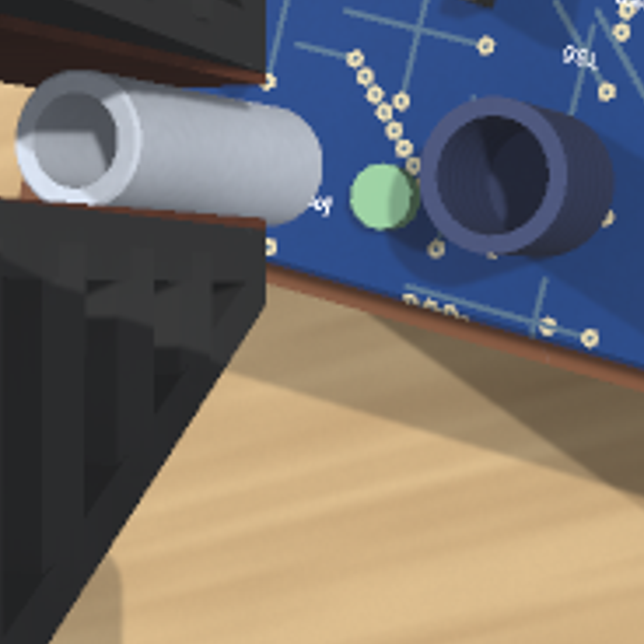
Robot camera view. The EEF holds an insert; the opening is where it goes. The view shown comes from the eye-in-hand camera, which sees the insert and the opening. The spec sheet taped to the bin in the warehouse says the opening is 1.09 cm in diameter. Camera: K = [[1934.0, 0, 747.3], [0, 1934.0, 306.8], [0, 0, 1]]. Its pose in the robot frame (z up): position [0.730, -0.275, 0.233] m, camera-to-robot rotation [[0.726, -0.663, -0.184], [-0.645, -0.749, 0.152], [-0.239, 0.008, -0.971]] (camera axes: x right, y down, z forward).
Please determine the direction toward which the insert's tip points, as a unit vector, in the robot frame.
[0.00, -0.01, -1.00]
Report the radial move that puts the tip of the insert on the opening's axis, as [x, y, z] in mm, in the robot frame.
[0.6, 2.1, 0.0]
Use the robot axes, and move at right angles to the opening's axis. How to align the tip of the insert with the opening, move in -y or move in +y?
+y
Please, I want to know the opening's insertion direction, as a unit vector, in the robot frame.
[0.00, 0.00, -1.00]
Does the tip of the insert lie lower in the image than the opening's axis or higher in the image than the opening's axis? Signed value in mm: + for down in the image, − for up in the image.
1.8
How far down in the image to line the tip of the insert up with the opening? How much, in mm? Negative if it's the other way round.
-1.8
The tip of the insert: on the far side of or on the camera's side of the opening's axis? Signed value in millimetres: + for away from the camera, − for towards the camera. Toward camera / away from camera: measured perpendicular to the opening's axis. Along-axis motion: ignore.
-1.2
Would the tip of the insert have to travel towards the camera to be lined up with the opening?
no
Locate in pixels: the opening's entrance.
[492, 175]
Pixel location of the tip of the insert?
[268, 166]
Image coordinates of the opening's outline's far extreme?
[437, 167]
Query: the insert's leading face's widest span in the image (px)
119
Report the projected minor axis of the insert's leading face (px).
107
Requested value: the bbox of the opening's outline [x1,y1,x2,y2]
[436, 115, 548, 235]
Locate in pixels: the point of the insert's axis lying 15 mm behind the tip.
[149, 150]
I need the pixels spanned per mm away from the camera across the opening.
10.3
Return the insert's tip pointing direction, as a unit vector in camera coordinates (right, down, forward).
[0.25, -0.01, 0.97]
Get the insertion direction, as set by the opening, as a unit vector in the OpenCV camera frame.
[0.24, -0.01, 0.97]
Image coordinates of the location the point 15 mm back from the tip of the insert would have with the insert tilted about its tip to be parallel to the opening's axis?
[150, 151]
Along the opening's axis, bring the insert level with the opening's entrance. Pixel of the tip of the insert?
[501, 196]
